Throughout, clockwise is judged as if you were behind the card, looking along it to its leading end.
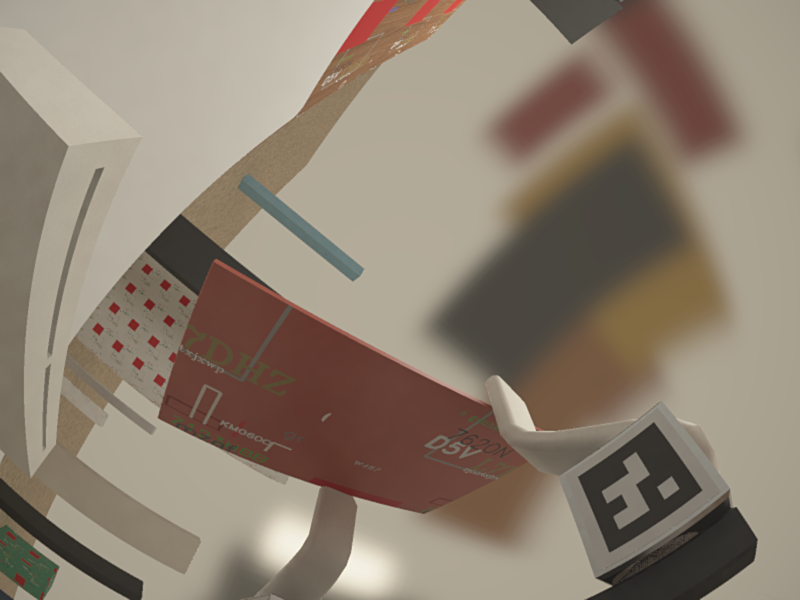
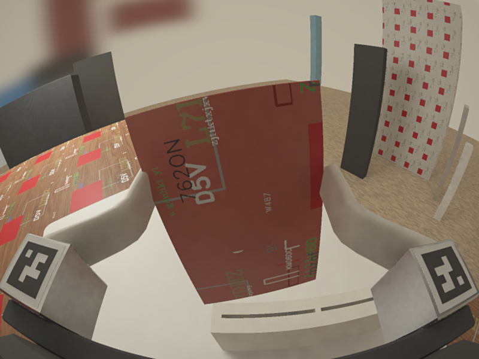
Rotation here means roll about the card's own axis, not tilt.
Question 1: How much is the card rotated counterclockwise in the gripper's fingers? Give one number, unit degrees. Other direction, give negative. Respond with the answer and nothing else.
+8
